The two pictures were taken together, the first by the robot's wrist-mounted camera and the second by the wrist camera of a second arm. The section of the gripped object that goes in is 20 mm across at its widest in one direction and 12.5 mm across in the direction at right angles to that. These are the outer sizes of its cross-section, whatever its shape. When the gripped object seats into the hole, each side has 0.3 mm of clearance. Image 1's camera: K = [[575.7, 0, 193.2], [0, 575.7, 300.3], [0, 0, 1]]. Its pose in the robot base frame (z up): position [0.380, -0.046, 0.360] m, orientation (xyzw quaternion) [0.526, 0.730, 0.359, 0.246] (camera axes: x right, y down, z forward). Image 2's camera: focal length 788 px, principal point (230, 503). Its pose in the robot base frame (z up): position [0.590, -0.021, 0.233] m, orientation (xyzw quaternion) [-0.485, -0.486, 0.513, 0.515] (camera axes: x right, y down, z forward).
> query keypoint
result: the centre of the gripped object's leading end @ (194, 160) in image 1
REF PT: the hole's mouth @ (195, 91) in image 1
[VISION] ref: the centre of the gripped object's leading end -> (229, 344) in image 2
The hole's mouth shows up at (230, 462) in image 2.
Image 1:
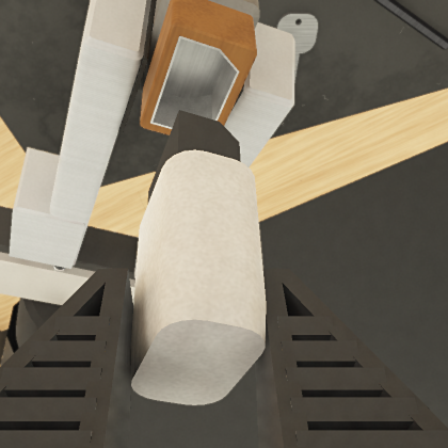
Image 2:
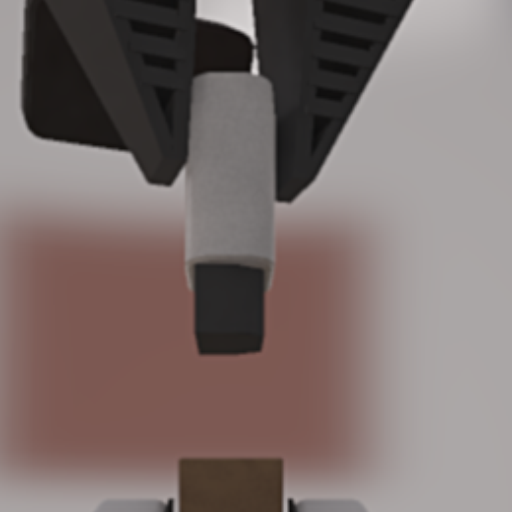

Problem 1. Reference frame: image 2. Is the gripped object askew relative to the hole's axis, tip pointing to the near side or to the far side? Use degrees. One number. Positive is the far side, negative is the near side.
0
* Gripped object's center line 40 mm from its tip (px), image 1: (194, 340)
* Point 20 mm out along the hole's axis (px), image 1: (195, 154)
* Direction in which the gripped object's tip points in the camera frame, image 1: [0.00, -0.81, 0.59]
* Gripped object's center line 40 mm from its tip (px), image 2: (229, 131)
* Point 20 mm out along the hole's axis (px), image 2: (230, 355)
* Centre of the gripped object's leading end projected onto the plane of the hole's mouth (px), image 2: (229, 462)
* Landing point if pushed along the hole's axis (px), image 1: (194, 91)

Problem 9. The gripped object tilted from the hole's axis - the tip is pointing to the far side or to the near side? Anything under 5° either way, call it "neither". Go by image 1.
neither
